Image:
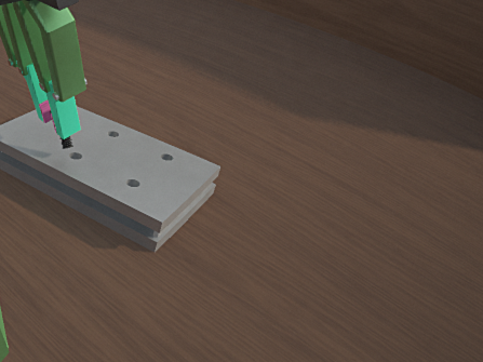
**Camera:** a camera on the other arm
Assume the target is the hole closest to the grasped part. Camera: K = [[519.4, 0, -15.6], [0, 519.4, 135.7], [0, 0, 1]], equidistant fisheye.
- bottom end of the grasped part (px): (67, 147)
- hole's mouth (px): (75, 155)
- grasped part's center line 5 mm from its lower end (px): (66, 140)
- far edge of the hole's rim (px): (76, 152)
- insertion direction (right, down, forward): [-0.01, 0.88, 0.48]
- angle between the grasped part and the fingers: 34.2°
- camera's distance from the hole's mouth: 33.8 cm
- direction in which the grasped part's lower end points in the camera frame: [0.22, 0.97, 0.03]
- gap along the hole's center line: 7.5 mm
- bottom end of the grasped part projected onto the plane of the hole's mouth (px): (66, 158)
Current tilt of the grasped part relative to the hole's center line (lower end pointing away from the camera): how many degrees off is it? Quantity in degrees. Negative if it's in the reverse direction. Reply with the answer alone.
-24.1
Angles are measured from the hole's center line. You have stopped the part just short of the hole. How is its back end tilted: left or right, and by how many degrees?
Left, 18.6°
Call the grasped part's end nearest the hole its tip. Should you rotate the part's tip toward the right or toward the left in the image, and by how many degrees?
Toward the left, 18.6°
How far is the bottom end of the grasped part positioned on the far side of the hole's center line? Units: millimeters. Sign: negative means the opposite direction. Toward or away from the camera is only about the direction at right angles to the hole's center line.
-3.9
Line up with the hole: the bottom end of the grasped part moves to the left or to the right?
right
